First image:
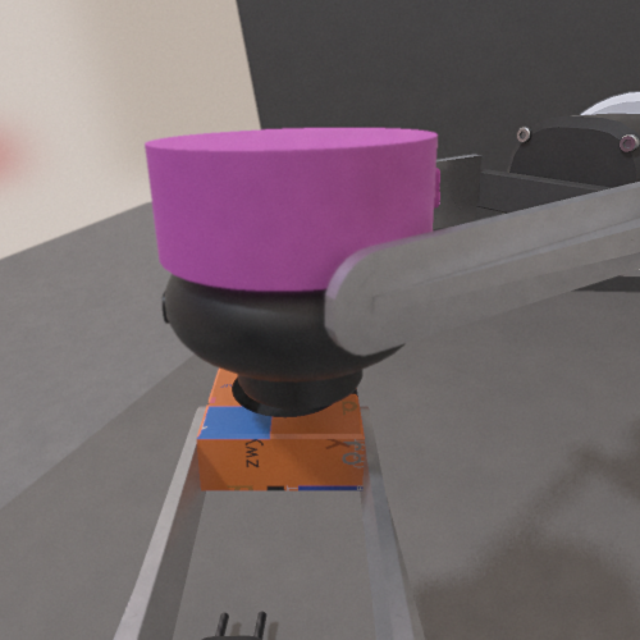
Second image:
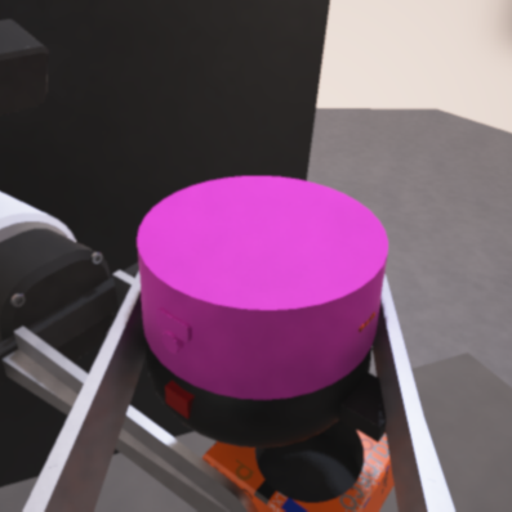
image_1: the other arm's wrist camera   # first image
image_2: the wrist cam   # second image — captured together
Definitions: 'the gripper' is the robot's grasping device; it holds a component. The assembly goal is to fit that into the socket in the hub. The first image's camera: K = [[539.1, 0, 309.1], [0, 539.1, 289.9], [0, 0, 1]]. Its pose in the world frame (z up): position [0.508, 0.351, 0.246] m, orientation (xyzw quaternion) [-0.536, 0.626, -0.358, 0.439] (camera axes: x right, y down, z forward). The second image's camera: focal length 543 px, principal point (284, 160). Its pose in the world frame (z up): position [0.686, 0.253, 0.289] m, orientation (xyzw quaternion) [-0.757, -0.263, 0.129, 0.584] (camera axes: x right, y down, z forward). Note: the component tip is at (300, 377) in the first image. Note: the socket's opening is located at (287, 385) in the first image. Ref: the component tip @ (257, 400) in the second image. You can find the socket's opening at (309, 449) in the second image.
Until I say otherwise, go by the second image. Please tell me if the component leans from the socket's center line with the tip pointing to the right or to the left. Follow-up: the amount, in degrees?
2° left
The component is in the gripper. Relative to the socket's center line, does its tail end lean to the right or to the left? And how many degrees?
2° right
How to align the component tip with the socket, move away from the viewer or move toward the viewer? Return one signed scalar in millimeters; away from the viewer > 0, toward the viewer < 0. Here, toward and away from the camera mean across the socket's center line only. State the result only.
-5.6
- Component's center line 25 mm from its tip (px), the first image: (296, 278)
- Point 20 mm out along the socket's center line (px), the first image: (286, 318)
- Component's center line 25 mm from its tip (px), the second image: (260, 330)
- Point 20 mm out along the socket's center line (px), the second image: (312, 396)
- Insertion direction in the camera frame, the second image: [-0.02, 0.91, 0.42]
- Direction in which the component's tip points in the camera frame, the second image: [-0.05, 0.91, 0.41]
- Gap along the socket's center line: 11.5 mm
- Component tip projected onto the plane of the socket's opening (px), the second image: (257, 429)
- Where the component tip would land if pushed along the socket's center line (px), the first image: (300, 418)
